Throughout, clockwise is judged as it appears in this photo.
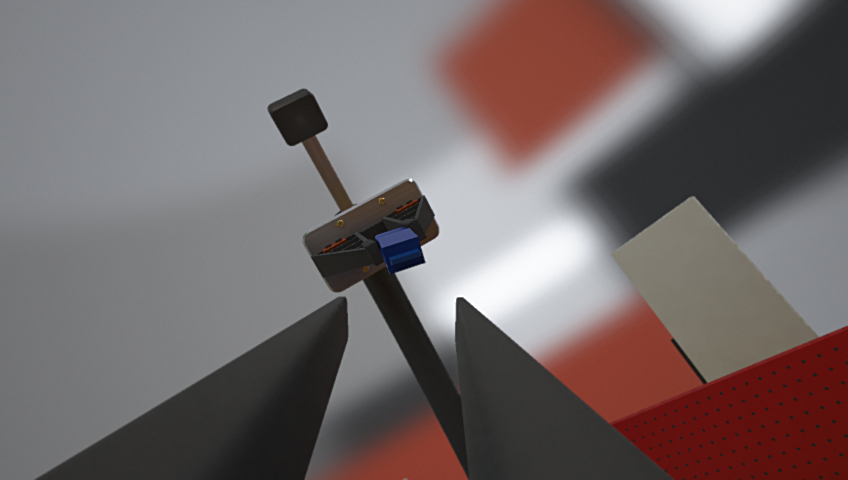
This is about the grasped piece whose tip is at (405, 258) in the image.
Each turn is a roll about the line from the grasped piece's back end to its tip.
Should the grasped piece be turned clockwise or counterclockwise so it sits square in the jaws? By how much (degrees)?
Counterclockwise, 11 deg
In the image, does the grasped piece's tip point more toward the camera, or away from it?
Toward
